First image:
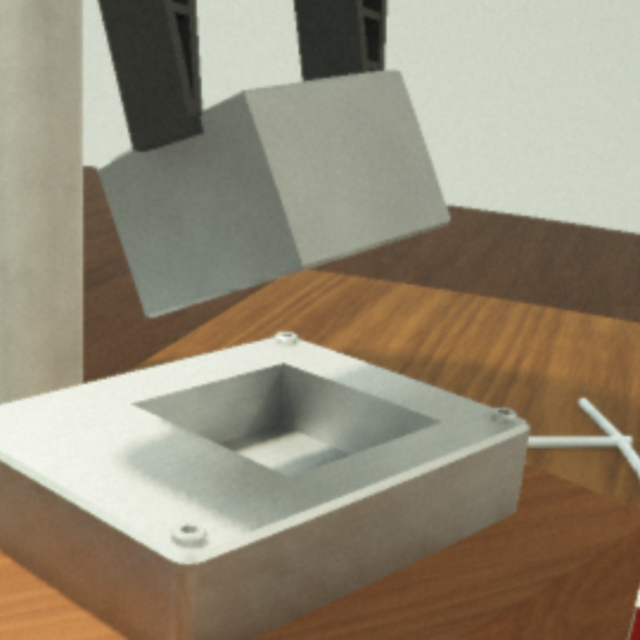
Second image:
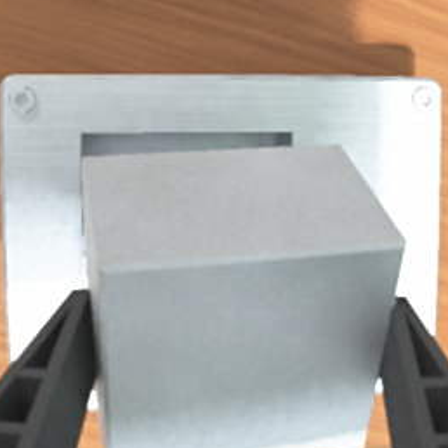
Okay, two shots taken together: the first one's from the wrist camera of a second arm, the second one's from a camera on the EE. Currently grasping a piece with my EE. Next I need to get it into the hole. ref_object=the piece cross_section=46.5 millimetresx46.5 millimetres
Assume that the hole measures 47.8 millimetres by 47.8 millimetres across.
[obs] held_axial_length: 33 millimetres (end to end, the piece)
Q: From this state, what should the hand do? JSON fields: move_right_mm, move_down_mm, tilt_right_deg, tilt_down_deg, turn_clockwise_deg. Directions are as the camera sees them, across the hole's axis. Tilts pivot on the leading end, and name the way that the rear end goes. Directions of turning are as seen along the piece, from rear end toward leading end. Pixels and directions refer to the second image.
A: {"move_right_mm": -0.3, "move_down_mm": 1.5, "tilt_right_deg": -5, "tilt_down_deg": -24, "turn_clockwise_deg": 1}
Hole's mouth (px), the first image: (286, 412)
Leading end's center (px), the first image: (299, 271)
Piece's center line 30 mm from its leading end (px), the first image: (252, 130)
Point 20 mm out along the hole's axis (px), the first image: (292, 321)
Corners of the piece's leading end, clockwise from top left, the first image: (151, 317), (296, 271), (447, 225), (304, 270)
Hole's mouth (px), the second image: (188, 238)
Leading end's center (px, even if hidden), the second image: (207, 257)
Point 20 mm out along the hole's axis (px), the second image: (198, 254)
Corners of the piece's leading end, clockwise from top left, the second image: (85, 158), (333, 146), (307, 335), (93, 356)
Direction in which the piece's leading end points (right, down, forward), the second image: [-0.26, -0.47, 0.84]
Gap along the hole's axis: 31 mm
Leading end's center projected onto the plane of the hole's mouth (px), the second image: (189, 231)
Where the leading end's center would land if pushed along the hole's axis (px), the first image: (290, 415)

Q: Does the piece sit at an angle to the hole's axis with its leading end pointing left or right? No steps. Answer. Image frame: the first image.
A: Right

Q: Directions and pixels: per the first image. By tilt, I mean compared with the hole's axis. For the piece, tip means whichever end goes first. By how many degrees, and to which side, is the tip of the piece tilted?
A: 21° to the right

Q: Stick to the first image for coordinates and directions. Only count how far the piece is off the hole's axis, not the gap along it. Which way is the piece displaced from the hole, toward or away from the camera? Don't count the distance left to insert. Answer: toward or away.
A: toward

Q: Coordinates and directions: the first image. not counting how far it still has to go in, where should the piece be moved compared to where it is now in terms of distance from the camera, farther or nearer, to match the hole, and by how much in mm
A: farther, 1 mm
